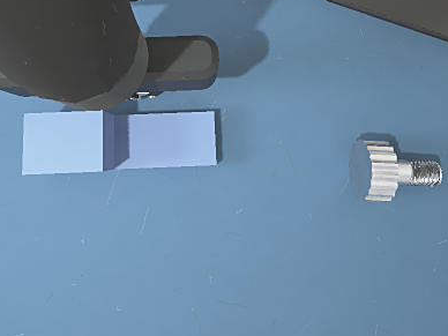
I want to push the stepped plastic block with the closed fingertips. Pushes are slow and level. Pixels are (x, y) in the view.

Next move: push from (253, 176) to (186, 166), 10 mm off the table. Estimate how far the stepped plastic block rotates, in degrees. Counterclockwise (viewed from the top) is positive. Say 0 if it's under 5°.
0
